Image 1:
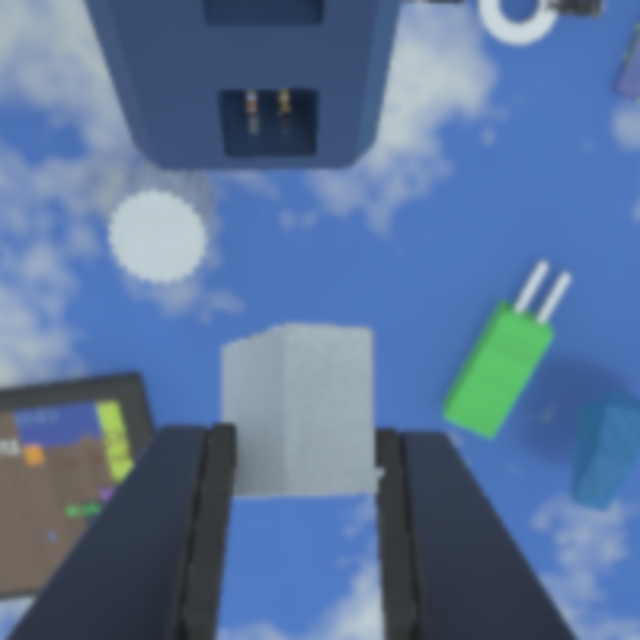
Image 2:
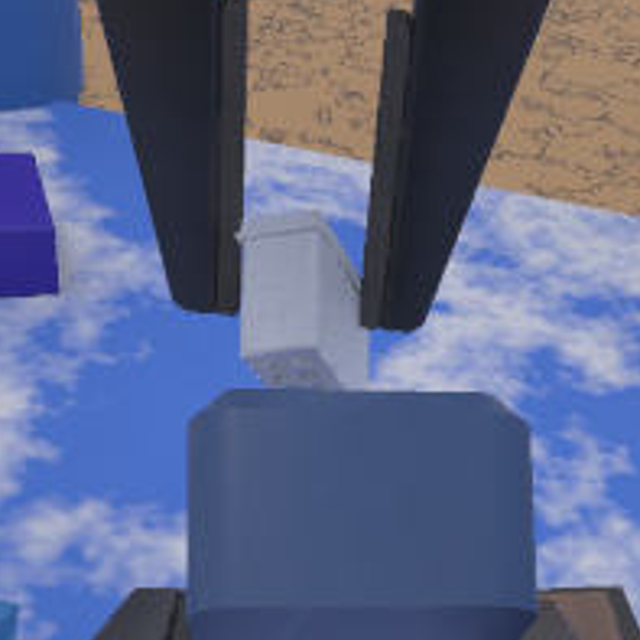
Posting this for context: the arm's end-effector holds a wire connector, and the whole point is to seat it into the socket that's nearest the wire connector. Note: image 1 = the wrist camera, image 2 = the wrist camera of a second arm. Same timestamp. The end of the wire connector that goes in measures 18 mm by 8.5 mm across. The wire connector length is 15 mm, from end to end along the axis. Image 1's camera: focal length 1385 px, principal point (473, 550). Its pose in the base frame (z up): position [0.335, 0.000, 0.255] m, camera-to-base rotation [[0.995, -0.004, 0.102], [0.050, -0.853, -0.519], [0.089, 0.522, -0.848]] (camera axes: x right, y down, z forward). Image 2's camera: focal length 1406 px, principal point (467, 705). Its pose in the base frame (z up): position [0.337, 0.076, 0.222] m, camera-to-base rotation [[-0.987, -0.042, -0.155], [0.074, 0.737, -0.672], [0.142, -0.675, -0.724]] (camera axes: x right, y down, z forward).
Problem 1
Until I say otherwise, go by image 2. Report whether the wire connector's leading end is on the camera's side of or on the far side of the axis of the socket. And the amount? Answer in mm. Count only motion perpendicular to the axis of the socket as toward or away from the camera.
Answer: far side, 1.2 mm

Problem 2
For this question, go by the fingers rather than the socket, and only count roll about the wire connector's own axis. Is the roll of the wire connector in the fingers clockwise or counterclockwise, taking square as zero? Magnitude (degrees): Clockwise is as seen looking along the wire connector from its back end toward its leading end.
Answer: clockwise, 22 deg

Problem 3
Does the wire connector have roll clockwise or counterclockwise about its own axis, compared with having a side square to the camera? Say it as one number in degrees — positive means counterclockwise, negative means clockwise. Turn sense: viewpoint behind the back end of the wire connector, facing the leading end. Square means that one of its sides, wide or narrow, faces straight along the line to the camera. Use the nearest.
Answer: -20

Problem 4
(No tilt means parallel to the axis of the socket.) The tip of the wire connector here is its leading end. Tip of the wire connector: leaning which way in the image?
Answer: Left

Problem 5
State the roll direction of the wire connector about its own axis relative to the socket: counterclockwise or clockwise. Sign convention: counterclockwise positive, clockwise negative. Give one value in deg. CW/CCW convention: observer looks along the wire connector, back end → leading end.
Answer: -21

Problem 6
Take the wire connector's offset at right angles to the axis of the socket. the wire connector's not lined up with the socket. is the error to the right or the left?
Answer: to the left

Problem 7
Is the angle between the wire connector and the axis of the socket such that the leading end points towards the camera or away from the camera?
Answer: towards

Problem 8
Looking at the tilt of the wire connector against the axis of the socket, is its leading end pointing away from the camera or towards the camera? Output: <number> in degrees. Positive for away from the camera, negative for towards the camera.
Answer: -3
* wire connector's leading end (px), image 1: (293, 337)
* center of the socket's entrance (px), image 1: (269, 125)
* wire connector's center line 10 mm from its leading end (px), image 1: (295, 445)
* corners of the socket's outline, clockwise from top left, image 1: (215, 89), (319, 88), (316, 156), (225, 158)
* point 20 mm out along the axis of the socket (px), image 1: (281, 340)
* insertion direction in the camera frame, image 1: [-0.06, -1.00, 0.03]
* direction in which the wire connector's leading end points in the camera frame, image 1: [-0.01, -1.00, -0.02]
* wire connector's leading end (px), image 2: (306, 388)
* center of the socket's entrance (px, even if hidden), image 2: (321, 564)
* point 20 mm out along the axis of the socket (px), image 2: (318, 379)
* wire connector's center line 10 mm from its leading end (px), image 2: (308, 302)
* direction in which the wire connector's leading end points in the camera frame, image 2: [0.01, 0.98, -0.21]
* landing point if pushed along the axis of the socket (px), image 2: (309, 567)
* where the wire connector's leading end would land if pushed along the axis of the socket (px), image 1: (282, 130)
